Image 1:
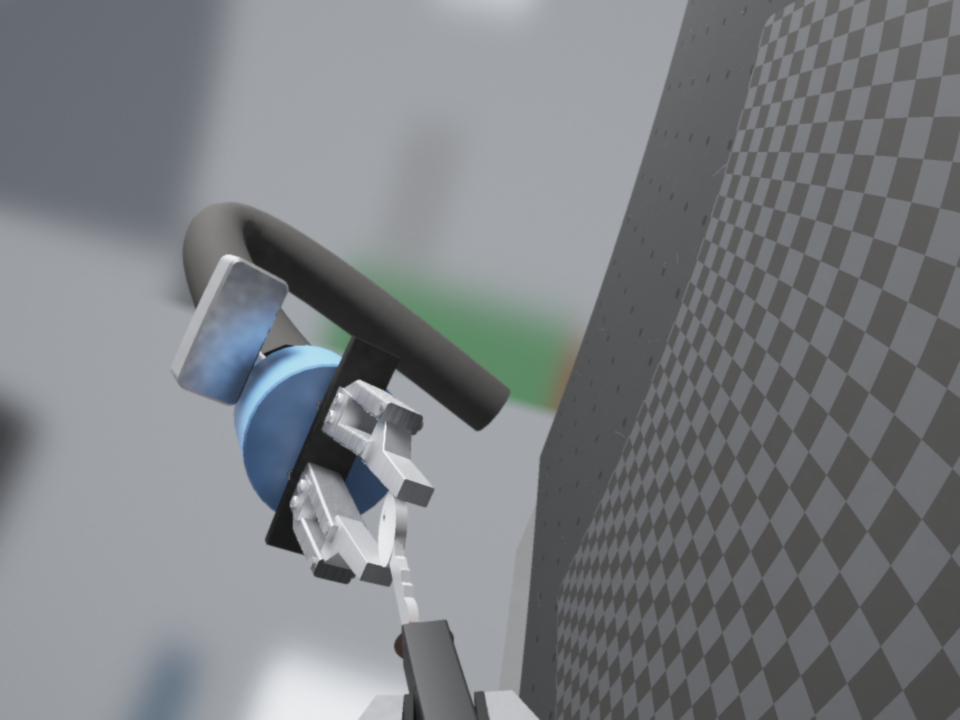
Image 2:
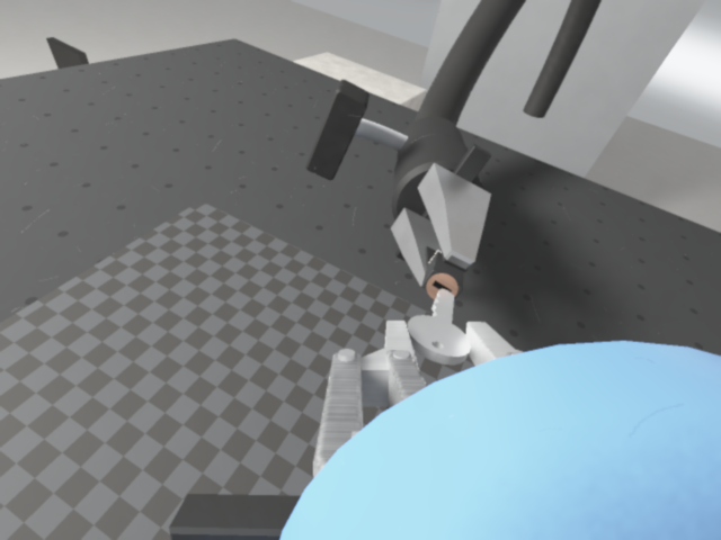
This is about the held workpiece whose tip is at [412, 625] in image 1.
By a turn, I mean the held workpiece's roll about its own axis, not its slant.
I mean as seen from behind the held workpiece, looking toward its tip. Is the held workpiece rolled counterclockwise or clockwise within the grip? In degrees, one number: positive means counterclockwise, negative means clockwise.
-14

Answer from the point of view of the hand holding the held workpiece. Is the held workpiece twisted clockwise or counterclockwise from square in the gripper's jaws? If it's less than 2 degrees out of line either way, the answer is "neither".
clockwise
